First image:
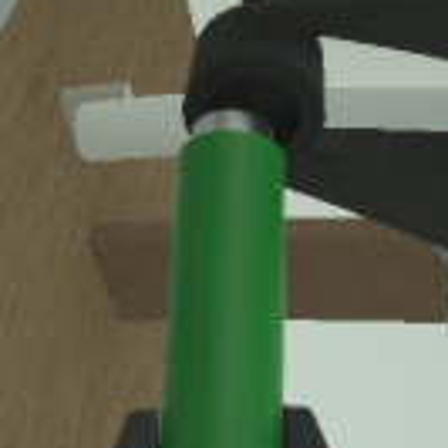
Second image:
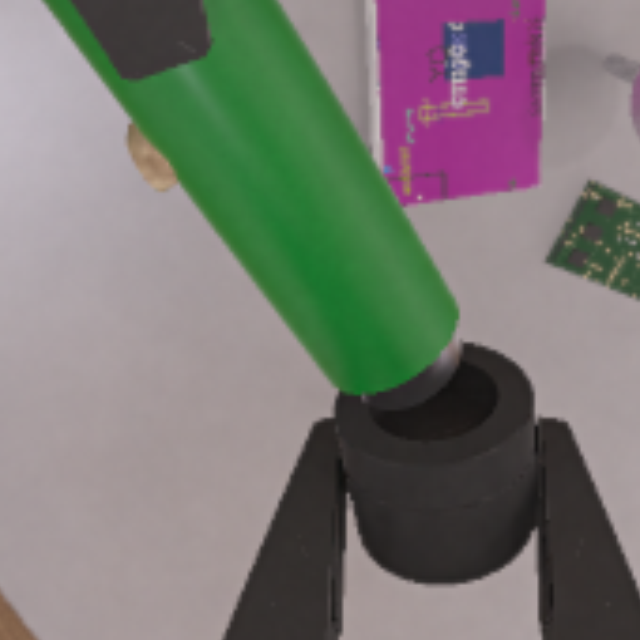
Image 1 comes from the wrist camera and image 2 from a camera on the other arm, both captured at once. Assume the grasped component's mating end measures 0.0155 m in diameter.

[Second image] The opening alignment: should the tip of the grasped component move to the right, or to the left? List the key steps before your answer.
Leading end at (410,368), opening at (433,397)
Gap along the axis ≈ 2.7 mm
Pushed straight in, it lands at (412,383)
Its miss has a component of 18.4 px to the left
Scale that way ≈ 7.33 px/mm
Offset = 18.4 / 7.33 = 2.5 mm
=> Right
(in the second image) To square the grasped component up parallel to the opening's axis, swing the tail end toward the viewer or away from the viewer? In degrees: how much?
Away, 5 degrees
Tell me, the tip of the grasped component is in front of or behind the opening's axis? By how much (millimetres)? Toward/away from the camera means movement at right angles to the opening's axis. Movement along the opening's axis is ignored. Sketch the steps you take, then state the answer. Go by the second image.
The second image: leading end at (410,368), opening at (433,397)
The first image: leading end at (232,132), opening at (253,116)
Let g be the gap along the axis, d the offset away from the second image's camera, and s the offset to the right in the second image
s ≈ -2.5 mm
In the second image it looks 4.3 mm out along the axis: 0.78 g + 0.63 d + 0.01 s = 4.3
In the first image it looks -3.8 mm across the axis (right is positive): -1.0 d + 0.07 s = -3.8
Solving: g = 2.6 mm, d = 3.6 mm
=> Behind, 3.6 mm
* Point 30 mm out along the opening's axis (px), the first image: (245,215)
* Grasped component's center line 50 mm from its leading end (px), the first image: (223,381)
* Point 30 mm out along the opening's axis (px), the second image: (410,197)
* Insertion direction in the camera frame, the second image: [0.07, 0.71, 0.70]
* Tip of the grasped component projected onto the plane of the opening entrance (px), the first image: (233,124)
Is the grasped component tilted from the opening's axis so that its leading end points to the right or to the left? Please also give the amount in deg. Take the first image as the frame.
Left, 4 degrees
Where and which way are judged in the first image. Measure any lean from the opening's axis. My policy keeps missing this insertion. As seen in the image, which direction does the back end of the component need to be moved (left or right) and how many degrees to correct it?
Left, 4 degrees
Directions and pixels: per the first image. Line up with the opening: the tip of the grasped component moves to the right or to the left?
Right
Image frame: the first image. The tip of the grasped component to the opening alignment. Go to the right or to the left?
Right
